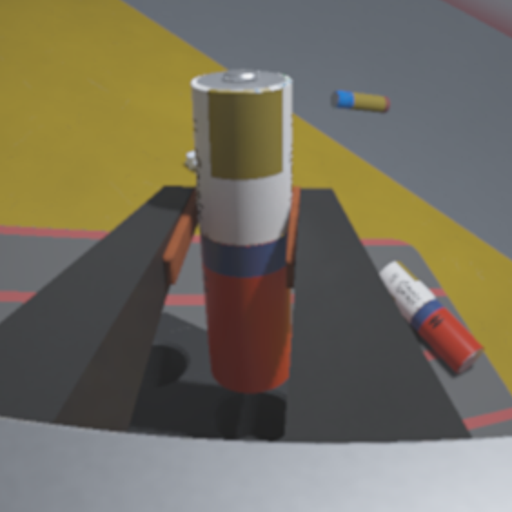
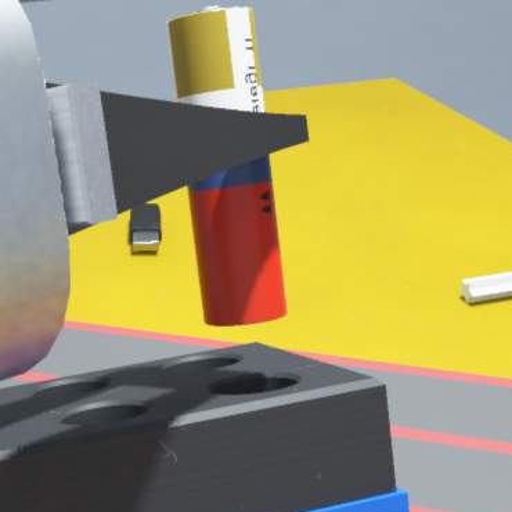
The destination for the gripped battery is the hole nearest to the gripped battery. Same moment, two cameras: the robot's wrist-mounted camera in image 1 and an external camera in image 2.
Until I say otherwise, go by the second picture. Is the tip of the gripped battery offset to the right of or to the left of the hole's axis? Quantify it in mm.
0 mm
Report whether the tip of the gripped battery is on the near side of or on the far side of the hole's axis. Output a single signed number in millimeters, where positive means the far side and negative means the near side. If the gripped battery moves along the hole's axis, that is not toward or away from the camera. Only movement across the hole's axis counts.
0
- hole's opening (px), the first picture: (253, 414)
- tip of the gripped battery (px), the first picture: (251, 368)
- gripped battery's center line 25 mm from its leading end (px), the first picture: (246, 272)
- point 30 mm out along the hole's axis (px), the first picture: (248, 310)
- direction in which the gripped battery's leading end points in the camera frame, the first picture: [-0.01, 0.94, 0.33]
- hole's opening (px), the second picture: (253, 383)
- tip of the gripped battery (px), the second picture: (245, 319)
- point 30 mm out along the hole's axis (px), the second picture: (237, 248)
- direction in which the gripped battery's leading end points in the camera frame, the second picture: [0.14, 0.98, 0.14]
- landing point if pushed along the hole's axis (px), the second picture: (253, 383)
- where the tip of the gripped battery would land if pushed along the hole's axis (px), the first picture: (253, 414)
